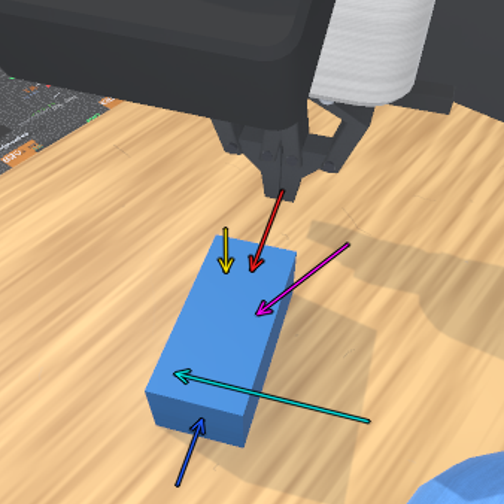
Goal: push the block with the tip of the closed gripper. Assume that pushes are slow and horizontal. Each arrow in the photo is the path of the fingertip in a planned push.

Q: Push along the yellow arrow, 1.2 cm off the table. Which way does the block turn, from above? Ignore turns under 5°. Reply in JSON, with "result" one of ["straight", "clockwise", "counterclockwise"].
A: {"result": "straight"}
